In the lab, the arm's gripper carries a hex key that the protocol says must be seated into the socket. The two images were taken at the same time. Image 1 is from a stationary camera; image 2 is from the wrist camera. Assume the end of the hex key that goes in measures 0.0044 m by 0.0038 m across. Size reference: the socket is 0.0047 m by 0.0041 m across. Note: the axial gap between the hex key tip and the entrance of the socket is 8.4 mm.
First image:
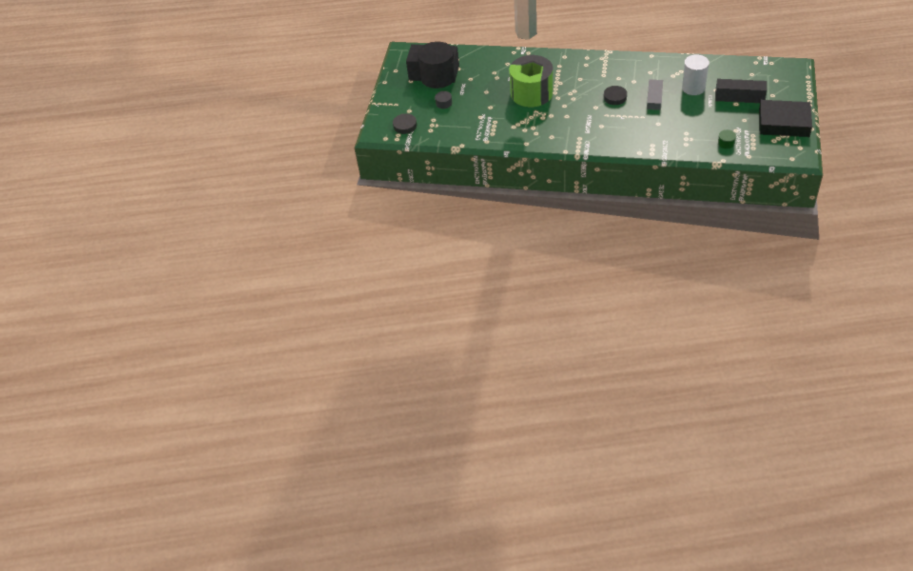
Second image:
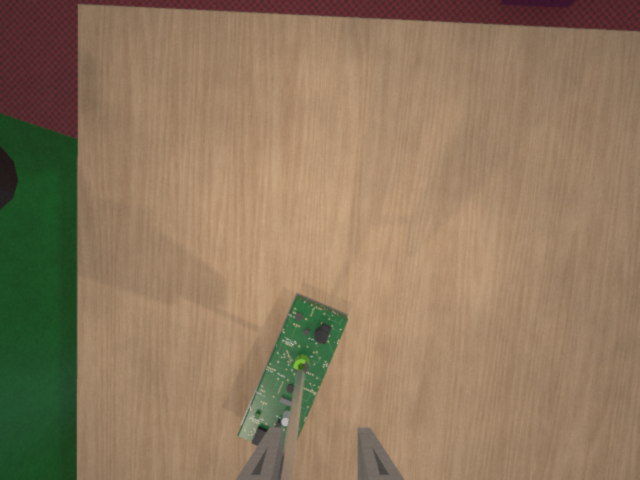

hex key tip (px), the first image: [526, 34]
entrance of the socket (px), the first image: [531, 68]
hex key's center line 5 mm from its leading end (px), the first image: [525, 12]
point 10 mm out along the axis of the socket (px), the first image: [529, 27]
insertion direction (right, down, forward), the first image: [0.08, 0.64, 0.77]
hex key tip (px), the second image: [300, 373]
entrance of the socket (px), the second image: [301, 366]
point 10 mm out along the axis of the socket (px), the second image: [299, 375]
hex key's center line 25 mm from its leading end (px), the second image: [296, 401]
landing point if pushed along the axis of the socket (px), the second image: [301, 365]
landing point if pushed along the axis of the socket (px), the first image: [527, 68]
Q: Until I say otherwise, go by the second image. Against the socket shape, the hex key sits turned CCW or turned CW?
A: CCW
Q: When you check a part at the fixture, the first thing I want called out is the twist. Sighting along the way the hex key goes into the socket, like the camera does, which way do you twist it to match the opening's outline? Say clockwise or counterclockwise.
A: clockwise
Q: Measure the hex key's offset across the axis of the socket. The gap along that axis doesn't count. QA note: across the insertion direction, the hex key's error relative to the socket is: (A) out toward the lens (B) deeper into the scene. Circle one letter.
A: A
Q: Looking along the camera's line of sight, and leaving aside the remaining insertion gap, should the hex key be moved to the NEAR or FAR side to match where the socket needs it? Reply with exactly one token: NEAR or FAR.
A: FAR
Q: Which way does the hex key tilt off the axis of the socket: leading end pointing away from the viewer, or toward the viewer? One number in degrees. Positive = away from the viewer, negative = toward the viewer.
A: 0
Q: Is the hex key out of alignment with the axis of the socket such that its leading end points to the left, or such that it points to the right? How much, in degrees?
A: 0°
